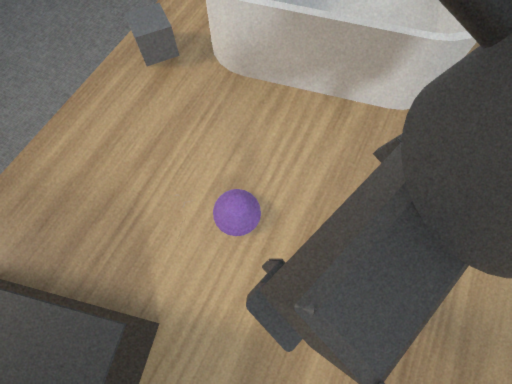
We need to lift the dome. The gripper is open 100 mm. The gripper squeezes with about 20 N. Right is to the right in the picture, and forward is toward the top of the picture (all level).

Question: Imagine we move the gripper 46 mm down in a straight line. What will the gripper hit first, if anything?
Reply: Nothing
